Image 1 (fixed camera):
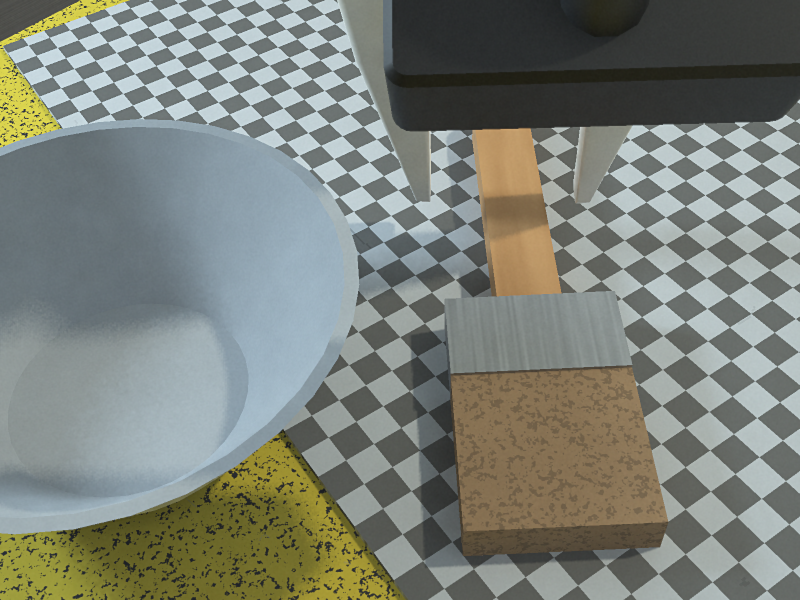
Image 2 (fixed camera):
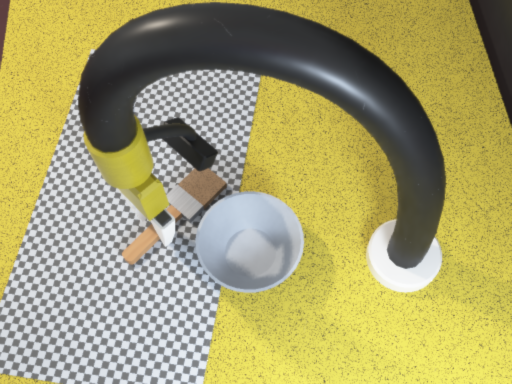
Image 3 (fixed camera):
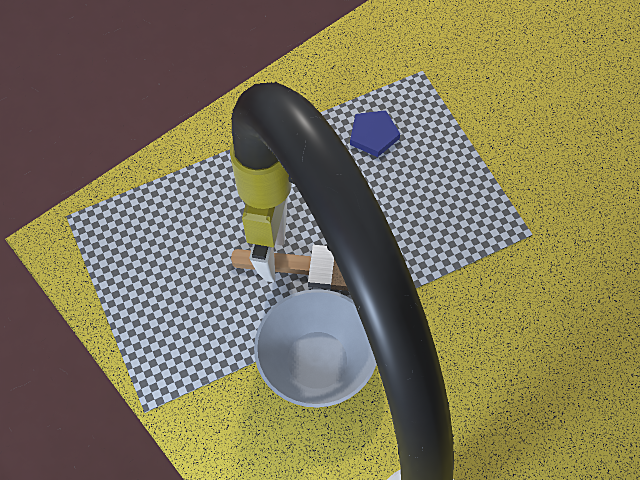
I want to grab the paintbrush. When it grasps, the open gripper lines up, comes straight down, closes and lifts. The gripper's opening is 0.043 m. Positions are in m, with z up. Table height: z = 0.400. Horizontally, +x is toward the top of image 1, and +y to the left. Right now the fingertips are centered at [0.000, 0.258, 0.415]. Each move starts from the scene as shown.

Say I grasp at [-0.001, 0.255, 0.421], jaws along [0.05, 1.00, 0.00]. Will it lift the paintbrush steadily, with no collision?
No

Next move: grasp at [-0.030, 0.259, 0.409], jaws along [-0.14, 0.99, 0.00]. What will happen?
It's held firmly, and lifts cleanly.

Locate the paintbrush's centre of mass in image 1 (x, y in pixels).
[530, 325]

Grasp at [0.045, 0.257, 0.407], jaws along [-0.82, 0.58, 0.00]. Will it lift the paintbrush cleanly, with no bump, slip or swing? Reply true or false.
false

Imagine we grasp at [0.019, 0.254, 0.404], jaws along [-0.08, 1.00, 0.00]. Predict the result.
It's held firmly, and lifts cleanly.

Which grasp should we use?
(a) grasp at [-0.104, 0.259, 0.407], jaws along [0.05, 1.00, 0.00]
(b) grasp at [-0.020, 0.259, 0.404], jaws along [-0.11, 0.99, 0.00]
(b)

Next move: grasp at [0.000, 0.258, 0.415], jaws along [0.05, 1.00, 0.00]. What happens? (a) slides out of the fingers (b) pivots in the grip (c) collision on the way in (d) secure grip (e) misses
e

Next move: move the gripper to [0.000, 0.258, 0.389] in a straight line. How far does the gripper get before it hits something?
About 0.016 m

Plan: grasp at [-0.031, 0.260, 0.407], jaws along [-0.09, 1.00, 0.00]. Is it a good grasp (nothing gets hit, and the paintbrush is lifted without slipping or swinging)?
Yes

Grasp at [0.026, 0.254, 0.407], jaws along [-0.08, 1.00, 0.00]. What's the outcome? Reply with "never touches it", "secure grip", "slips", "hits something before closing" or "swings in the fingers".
secure grip

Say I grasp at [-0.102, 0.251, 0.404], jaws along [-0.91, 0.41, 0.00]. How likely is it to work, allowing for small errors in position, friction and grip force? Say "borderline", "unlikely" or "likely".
unlikely

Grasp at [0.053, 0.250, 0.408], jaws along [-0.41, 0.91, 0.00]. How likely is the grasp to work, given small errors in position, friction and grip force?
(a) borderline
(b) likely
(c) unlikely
a

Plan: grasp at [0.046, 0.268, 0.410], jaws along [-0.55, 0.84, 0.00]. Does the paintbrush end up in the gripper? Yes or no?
No
